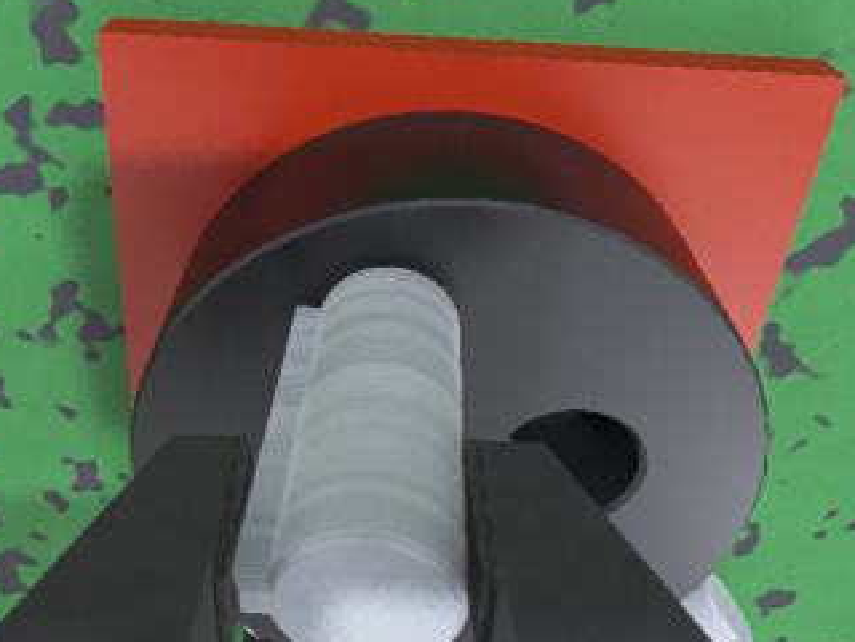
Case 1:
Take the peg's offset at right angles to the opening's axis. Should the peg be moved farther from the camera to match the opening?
Yes
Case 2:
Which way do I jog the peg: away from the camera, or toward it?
away
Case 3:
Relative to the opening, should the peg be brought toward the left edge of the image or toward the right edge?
It should be brought toward the right edge.
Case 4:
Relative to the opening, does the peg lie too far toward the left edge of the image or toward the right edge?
It lies too far toward the left edge.
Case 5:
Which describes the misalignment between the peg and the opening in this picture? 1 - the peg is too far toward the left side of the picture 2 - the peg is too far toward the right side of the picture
1
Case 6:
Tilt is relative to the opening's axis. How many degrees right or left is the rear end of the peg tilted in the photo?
3° left.
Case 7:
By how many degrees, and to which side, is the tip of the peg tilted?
3° to the right
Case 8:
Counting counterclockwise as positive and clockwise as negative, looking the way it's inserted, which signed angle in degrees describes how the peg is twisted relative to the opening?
2°
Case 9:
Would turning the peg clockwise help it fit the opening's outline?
Yes.
